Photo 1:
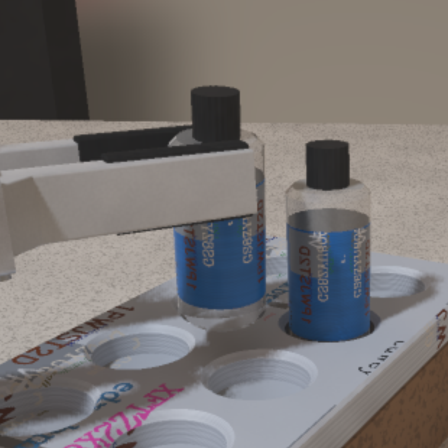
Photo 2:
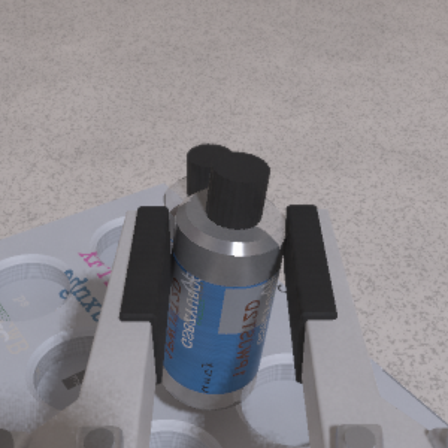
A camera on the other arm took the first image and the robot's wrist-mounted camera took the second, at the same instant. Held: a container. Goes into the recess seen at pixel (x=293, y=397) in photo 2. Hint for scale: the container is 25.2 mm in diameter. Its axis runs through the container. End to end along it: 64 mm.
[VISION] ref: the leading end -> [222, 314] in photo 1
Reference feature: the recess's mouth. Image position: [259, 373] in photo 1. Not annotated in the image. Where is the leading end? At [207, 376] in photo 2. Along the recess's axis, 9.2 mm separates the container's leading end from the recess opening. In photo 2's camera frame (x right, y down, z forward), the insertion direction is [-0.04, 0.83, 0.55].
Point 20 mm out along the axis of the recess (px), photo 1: [255, 305]
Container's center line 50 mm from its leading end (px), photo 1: [217, 146]
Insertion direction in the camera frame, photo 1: [0.00, 0.91, 0.41]
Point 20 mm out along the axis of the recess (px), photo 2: [300, 344]
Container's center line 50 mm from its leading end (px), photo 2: [232, 221]
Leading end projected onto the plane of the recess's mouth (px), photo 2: [206, 400]
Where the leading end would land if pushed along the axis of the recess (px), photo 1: [224, 343]

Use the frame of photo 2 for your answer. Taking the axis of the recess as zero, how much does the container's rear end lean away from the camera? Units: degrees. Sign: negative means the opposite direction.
1

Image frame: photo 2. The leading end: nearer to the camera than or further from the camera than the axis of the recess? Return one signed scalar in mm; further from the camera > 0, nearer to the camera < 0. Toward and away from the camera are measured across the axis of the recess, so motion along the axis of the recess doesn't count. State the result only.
-4

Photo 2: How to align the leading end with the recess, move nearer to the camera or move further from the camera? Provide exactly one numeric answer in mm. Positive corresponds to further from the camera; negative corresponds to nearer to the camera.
4

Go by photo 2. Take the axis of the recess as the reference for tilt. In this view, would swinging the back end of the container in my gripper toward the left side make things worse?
No

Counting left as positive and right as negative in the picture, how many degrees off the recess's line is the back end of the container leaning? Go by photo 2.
-5°
